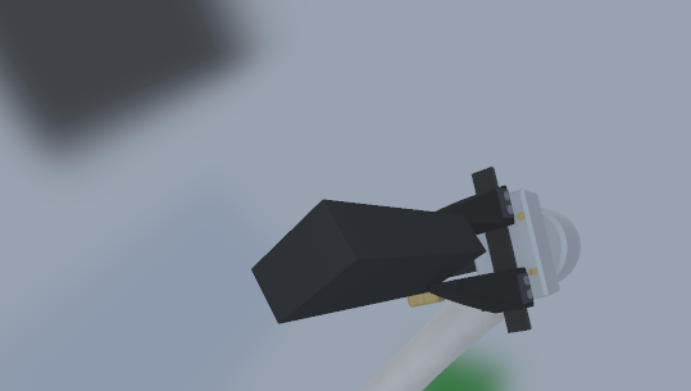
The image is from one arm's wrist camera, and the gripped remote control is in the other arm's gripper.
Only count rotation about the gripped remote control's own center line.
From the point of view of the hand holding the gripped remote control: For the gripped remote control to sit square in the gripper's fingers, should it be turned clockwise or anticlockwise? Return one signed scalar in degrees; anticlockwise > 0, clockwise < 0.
19.8

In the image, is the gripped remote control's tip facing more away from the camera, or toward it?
toward
